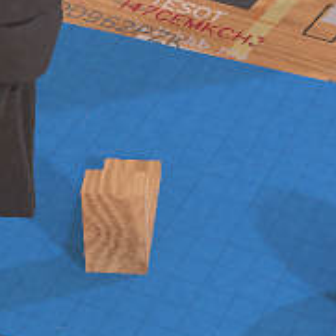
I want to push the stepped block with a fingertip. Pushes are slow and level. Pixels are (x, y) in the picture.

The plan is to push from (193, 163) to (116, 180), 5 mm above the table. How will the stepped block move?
It slides, and turns counterclockwise by about 35° (seen from above).

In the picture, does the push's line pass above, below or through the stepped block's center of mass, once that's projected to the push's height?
Above it

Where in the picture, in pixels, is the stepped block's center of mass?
(120, 214)
